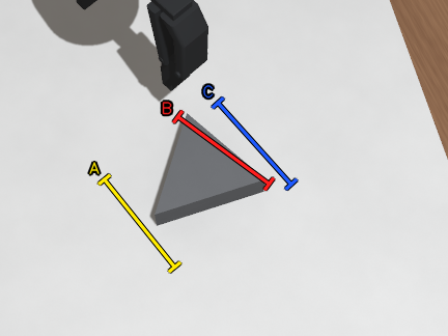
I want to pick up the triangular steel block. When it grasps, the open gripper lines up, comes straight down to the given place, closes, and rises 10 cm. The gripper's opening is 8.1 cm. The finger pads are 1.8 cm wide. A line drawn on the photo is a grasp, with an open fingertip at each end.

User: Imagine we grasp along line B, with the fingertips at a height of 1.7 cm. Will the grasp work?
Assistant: Yes
